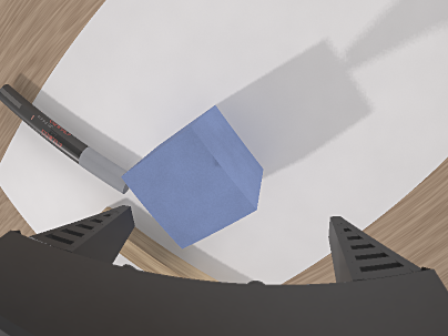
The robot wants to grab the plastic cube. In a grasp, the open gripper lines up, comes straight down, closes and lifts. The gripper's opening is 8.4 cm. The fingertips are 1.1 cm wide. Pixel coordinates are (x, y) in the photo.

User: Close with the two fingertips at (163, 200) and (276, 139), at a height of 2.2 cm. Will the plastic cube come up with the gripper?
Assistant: Yes
